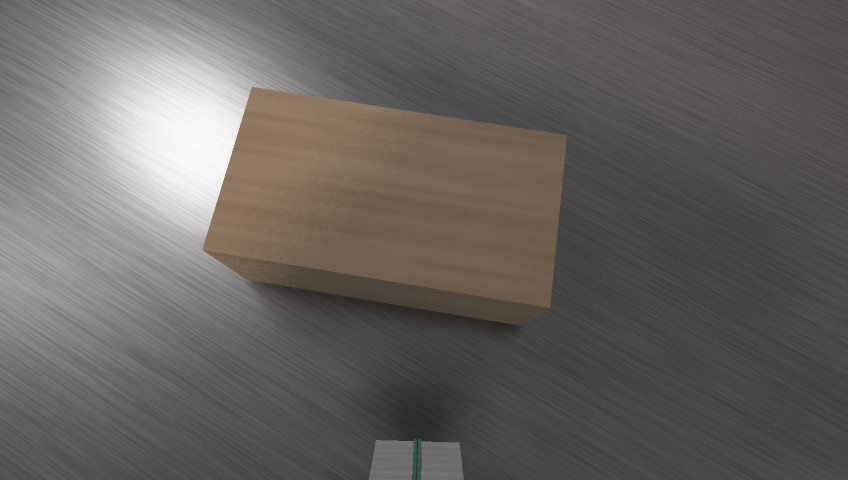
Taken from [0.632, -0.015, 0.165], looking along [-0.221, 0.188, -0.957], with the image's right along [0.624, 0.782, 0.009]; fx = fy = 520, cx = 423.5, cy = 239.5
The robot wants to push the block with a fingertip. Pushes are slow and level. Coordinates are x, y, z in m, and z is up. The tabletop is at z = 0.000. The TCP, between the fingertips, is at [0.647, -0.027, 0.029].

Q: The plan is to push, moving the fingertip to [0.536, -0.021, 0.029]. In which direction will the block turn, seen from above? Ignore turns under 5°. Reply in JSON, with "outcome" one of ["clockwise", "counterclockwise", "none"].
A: {"outcome": "clockwise"}
